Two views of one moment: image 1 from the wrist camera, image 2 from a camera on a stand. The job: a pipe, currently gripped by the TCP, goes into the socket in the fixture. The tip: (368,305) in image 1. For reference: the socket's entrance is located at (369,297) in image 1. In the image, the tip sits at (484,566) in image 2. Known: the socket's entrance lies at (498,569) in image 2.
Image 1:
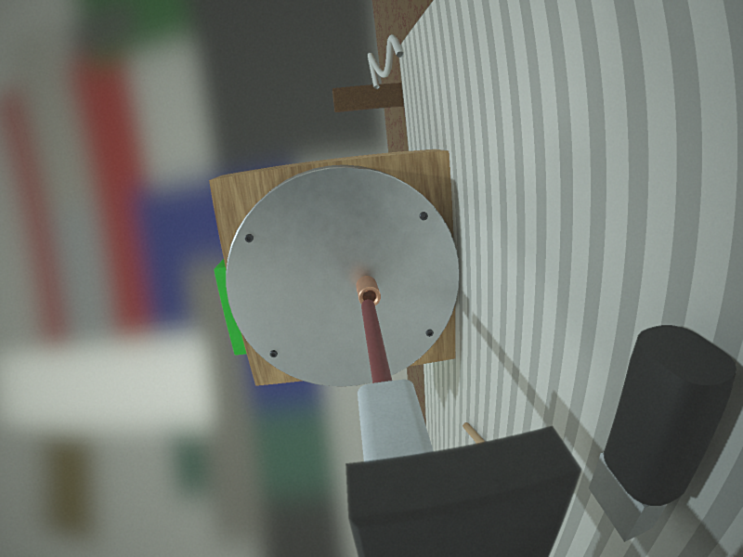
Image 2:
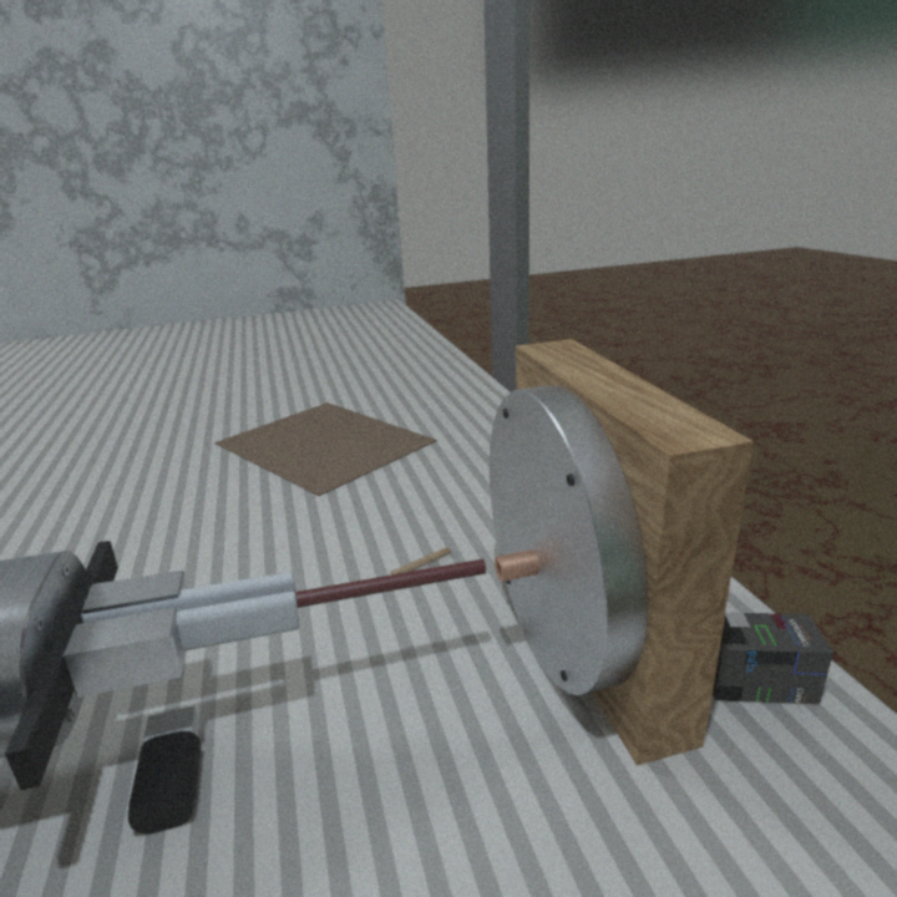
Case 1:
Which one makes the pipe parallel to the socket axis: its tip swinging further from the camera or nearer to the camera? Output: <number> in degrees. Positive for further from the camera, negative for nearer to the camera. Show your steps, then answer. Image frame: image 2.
If it were straight, the pipe would be seen about 77° from end-on
It's seen about 75° from end-on
Its back end leans 77 - 75 = 2° nearer to the camera, so its tip points further from the camera
=> -2
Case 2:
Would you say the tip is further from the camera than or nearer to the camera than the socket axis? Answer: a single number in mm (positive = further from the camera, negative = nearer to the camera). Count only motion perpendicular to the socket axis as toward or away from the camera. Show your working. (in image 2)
Image 2: tip at (484,566), socket at (498,569)
Image 1: tip at (368,305), socket at (369,297)
Let g be the gap along the axis, d the offset away from image 2's camera, and s the offset downward in image 2
s ≈ -2.5 mm
In image 2 it looks 6.0 mm out along the axis: 0.97 g + 0.25 d = 6.0
In image 1 it looks 3.8 mm out along the axis: 0.4 g + 0.81 d - 0.43 s = 3.8
Solving: g = 6.1 mm, d = 0.4 mm
=> 0.4
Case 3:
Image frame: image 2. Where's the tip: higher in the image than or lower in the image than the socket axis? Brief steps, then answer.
Tip at (484,566), socket at (498,569)
Gap along the axis ≈ 6.1 mm
Pushed straight in, it lands at (496,563)
Its miss has a component of 5.6 px toward the top of the picture
Scale that way ≈ 2.25 px/mm
Offset = 5.6 / 2.25 = 2.5 mm
=> higher
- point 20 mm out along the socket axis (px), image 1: (374,313)
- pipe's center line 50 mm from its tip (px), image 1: (377,356)
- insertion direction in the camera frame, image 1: [-0.11, -0.34, 0.93]
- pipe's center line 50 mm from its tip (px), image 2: (373,586)
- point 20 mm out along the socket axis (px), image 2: (455,577)
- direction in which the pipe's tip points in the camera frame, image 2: [0.97, -0.13, 0.23]
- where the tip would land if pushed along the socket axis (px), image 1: (366,301)
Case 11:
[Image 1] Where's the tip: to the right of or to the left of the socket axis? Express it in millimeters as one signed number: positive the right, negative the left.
-2.0
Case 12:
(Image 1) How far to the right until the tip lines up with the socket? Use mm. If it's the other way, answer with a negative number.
2.0
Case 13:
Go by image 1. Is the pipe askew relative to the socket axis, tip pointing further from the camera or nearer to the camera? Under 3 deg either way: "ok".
ok
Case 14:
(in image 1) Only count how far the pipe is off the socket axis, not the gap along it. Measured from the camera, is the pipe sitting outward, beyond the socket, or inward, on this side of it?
Outward
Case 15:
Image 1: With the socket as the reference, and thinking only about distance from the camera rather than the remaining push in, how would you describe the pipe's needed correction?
Closer to the camera
